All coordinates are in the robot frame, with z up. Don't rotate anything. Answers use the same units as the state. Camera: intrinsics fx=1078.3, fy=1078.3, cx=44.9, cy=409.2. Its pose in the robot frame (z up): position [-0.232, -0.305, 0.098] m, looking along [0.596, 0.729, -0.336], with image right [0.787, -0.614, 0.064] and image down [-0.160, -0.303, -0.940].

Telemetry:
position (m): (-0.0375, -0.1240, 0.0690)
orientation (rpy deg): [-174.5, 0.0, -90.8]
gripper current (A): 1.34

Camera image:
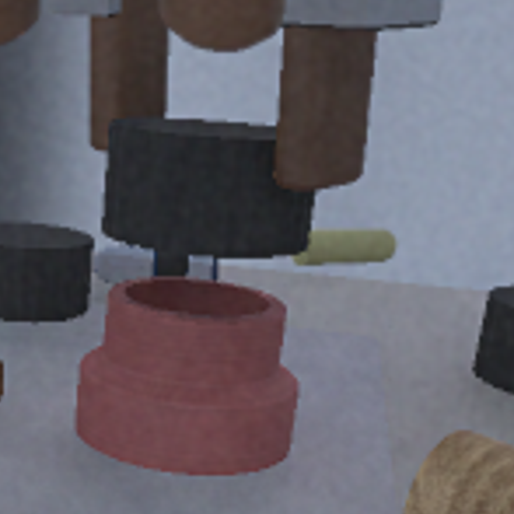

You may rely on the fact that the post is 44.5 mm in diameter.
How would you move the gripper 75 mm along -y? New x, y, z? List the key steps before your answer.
Now at (-0.0375, -0.1240, 0.0690)
Move by (0.0000, -0.0750, 0.0000)
x: -0.0375 + 0.0000 = -0.0375
y: -0.1240 - 0.0750 = -0.1990
z: 0.0690 + 0.0000 = 0.0690
So: (-0.0375, -0.1990, 0.0690)
